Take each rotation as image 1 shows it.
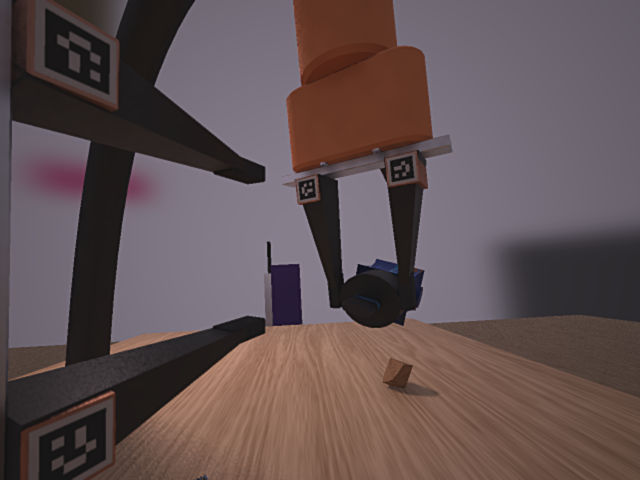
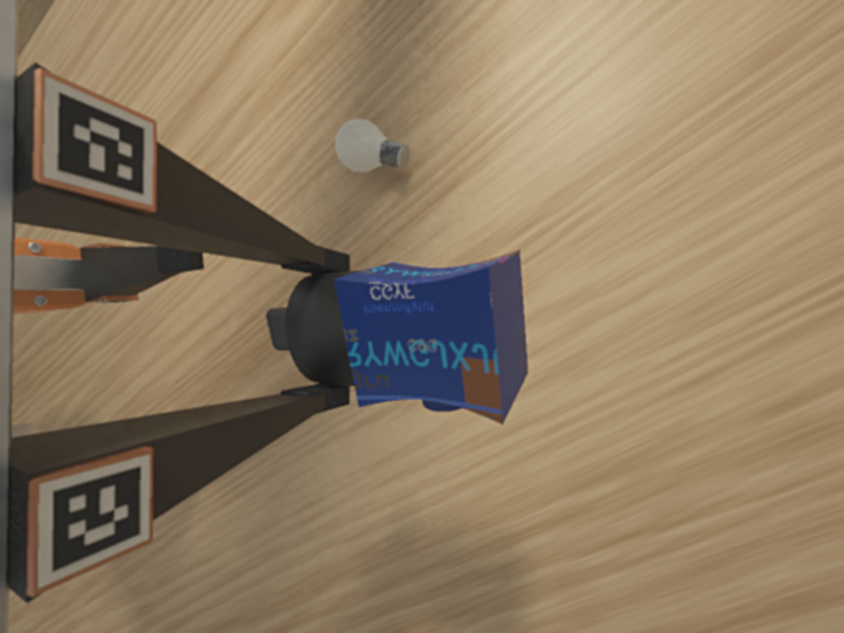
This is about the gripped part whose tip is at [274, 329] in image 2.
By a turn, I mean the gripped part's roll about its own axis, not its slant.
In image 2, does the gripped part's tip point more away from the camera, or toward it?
away
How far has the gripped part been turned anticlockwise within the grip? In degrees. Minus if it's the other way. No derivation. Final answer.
-17
